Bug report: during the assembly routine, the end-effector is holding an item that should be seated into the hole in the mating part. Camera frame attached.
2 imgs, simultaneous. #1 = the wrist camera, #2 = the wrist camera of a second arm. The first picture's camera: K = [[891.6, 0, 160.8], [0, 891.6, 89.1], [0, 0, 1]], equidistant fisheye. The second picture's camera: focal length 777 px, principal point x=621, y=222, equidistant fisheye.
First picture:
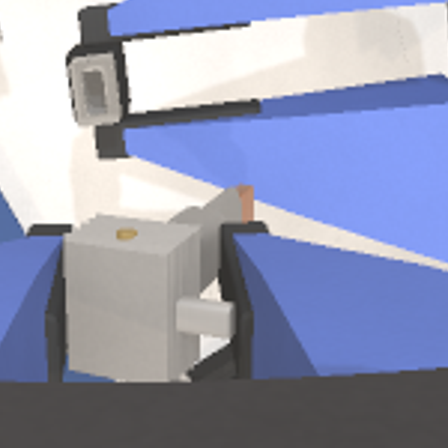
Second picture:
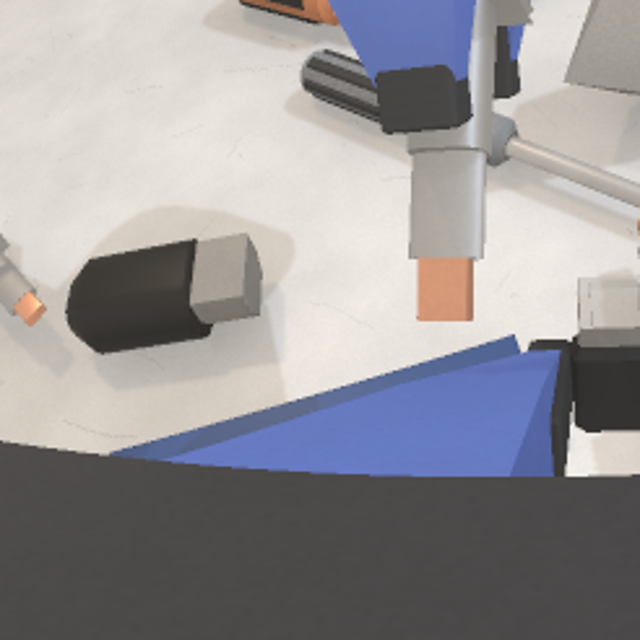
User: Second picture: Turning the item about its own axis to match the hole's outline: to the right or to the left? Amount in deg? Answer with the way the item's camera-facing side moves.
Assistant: 7 degrees right
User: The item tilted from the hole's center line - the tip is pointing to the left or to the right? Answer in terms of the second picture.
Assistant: Left
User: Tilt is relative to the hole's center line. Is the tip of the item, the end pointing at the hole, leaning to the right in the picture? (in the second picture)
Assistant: No
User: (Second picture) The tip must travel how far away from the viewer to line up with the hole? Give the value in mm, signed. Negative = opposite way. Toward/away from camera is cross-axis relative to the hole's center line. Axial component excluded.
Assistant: 20.1
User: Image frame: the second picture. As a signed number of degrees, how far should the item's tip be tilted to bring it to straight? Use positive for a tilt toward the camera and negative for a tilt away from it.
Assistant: -23°
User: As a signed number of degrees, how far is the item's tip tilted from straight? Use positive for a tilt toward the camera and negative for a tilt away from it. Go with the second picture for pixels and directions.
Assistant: +23°
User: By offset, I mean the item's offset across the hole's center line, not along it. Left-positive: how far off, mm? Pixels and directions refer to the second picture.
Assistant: 23.2 mm
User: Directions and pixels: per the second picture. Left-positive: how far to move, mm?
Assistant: -23.2 mm
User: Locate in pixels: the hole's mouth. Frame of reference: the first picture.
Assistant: x=94, y=92
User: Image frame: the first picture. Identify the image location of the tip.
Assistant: x=245, y=203
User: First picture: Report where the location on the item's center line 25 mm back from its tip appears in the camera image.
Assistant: x=192, y=250
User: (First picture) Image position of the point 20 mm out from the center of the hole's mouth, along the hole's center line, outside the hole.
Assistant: x=86, y=111
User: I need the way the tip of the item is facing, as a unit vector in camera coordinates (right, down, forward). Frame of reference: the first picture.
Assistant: [0.38, -0.14, 0.91]
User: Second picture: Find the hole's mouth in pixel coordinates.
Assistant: x=613, y=284
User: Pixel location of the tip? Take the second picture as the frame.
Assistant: x=445, y=321
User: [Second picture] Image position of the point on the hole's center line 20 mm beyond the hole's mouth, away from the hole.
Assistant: x=609, y=154
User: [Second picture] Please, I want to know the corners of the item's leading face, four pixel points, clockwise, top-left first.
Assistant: x=415, y=320, x=423, y=320, x=474, y=321, x=467, y=321
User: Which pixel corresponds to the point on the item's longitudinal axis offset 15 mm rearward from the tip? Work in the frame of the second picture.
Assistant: x=447, y=201
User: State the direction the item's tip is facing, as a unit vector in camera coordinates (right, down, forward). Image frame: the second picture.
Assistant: [0.00, 0.99, -0.12]
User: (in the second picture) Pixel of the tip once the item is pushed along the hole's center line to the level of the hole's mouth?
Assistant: x=448, y=352
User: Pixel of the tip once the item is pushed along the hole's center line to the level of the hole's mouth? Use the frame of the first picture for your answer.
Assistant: x=243, y=197
